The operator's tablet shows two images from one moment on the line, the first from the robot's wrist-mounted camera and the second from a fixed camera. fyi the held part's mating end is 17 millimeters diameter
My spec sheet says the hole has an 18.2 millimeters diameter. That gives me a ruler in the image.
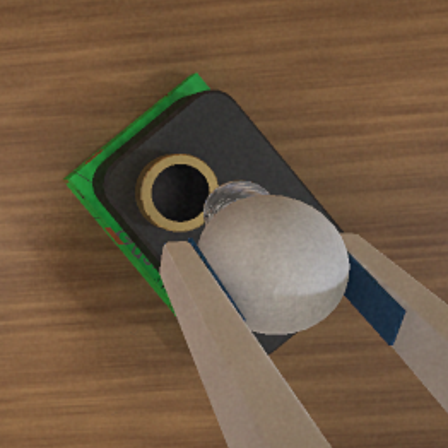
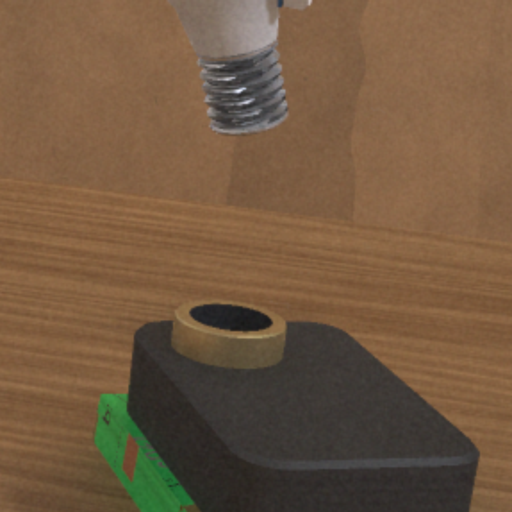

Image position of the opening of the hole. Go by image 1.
(180, 193)
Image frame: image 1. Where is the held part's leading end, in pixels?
(237, 211)
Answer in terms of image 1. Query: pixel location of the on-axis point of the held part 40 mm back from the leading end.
(274, 274)
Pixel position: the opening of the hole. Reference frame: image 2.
(231, 317)
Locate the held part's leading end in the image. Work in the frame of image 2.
(249, 121)
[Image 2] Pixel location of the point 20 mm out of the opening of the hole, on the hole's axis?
(242, 227)
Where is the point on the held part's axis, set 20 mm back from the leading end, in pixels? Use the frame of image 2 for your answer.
(232, 27)
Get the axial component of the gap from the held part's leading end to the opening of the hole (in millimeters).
43.1 mm
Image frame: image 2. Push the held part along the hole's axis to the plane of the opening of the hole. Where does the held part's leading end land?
(224, 320)
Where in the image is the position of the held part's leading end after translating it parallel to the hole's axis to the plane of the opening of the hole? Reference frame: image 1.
(179, 202)
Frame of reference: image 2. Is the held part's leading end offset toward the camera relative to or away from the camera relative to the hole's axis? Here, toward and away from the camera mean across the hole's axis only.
toward
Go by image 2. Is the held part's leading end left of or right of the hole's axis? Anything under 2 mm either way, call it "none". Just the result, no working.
none
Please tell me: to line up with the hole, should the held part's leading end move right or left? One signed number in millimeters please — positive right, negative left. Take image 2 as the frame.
1.3
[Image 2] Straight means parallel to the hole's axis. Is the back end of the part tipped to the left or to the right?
left
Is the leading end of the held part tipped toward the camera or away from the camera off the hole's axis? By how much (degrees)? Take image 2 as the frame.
away, 9°
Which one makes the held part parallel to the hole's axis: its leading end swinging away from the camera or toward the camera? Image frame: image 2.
toward
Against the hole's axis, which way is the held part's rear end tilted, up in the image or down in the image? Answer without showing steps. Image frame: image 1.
down
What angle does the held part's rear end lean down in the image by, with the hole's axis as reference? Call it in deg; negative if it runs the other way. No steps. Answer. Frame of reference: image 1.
15
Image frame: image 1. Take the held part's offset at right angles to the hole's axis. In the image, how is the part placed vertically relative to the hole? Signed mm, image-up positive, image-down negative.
-3.0 mm
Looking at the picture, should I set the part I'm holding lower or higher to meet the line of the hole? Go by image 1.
higher
